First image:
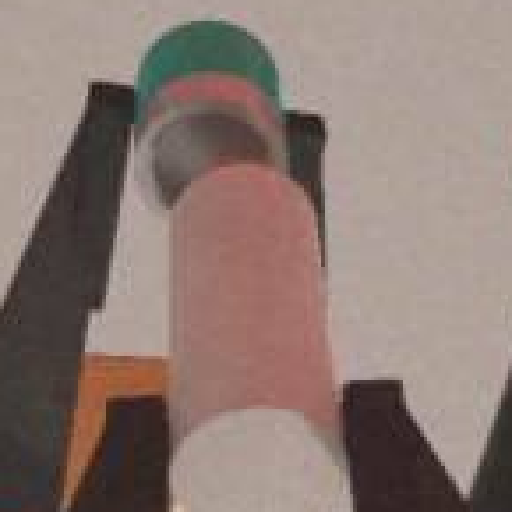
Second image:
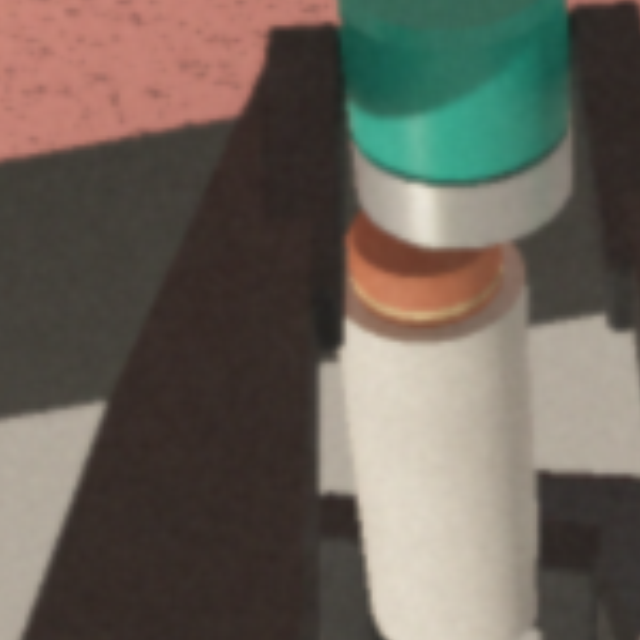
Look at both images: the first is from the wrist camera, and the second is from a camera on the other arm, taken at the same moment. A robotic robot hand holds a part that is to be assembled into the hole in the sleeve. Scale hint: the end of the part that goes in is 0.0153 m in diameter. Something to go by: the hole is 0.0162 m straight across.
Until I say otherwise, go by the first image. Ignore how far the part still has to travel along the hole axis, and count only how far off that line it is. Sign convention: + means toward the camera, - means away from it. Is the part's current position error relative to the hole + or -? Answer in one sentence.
The error is -.
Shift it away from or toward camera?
Toward
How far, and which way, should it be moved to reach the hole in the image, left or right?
3.8 mm left
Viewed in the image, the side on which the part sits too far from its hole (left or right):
Right
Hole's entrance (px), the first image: [211, 168]
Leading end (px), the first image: [240, 203]
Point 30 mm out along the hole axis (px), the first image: [216, 296]
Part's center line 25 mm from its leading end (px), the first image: [248, 312]
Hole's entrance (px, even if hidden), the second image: [464, 178]
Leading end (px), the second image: [423, 229]
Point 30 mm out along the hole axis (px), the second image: [480, 395]
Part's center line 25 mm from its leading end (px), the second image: [439, 408]
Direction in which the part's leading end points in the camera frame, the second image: [-0.07, -0.82, -0.57]
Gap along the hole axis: 4.5 mm
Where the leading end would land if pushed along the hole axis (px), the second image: [420, 194]
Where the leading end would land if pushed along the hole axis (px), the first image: [239, 185]
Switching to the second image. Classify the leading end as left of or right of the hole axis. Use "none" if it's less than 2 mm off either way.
Left
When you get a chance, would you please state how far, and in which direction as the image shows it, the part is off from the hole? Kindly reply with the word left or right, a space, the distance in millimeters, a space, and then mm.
left 4.5 mm
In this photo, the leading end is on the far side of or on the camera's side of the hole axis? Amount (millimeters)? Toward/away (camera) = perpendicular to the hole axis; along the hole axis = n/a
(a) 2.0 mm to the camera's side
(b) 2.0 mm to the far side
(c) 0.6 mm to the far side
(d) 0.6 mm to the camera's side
a
